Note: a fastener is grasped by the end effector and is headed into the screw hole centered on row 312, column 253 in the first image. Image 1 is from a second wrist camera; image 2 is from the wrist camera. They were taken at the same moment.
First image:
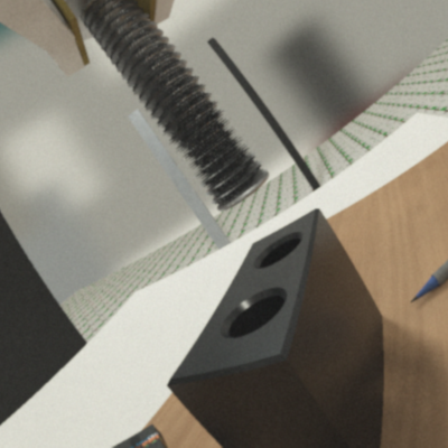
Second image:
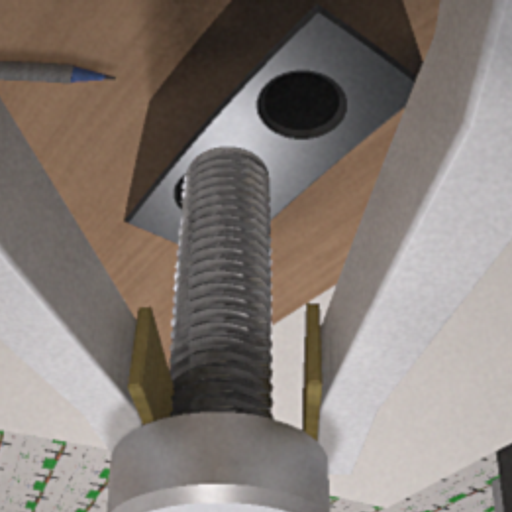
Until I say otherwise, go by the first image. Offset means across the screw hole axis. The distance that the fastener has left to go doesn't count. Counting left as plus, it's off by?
-18 mm
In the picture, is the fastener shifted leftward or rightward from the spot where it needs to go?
It's shifted rightward.
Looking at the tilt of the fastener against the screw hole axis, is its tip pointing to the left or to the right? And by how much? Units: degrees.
right, 1°
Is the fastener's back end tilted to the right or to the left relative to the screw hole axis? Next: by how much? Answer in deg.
left, 1°
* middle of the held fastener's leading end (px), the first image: (244, 193)
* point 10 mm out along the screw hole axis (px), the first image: (237, 289)
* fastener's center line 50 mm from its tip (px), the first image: (149, 63)
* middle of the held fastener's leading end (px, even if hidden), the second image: (227, 175)
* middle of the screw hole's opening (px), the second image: (301, 106)
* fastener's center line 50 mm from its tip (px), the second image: (221, 341)
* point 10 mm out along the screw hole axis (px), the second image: (302, 126)
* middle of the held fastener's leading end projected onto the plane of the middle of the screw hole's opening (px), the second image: (233, 100)
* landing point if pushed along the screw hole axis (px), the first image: (300, 277)
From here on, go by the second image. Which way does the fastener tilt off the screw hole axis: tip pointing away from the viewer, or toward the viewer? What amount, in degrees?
0°
